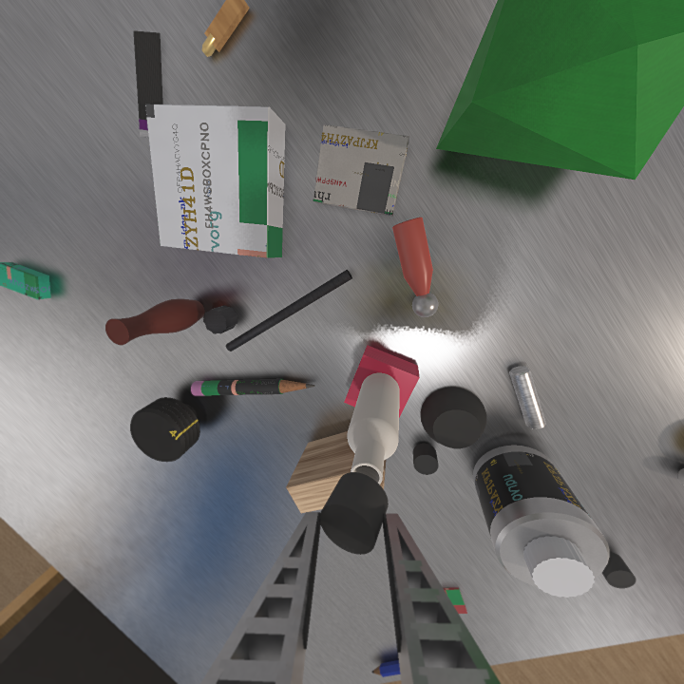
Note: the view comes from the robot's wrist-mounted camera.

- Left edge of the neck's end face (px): (350,472)
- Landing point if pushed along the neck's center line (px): (369,452)
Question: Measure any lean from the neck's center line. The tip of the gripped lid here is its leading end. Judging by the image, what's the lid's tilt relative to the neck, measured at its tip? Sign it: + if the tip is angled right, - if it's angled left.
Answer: 12.5°
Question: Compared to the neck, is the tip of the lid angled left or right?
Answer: Right.
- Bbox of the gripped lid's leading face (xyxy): [338, 471, 388, 516]
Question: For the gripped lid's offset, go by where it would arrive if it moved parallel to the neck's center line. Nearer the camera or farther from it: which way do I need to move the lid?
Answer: Farther from it.
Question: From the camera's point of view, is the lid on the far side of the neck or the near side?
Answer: The near side
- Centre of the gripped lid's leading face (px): (362,494)
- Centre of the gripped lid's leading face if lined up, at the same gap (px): (358,521)
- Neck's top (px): (366,476)
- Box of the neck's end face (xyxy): [350, 463, 382, 489]
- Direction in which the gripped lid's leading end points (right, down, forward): [0.41, -0.30, 0.86]
